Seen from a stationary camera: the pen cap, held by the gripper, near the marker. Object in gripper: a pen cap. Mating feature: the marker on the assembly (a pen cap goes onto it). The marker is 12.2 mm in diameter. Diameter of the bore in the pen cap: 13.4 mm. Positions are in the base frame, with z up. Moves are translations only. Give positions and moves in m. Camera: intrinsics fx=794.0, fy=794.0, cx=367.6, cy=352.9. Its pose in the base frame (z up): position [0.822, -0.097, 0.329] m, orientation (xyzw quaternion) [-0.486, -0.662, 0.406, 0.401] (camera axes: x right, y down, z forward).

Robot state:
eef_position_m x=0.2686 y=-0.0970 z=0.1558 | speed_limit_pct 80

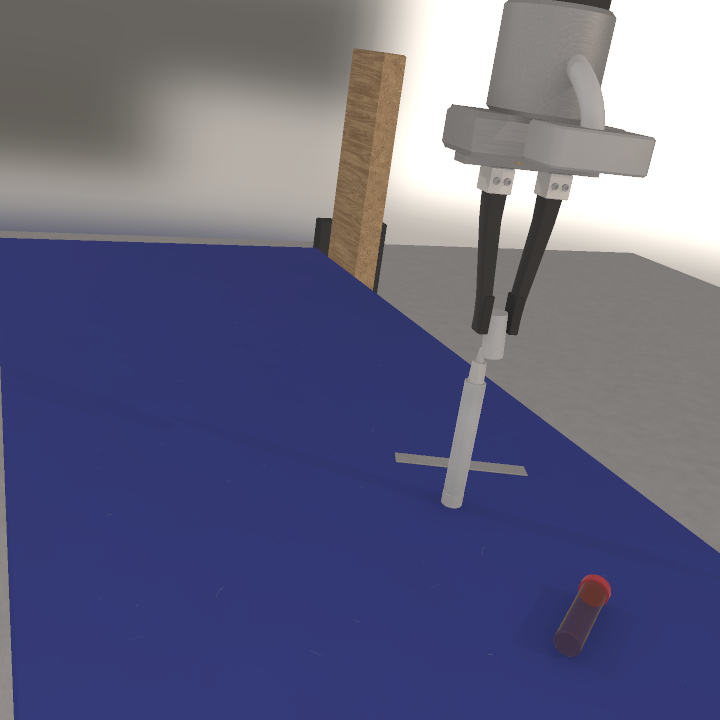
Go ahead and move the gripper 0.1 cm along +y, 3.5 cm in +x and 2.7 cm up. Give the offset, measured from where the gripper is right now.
x=0.0350 y=0.0010 z=0.0270
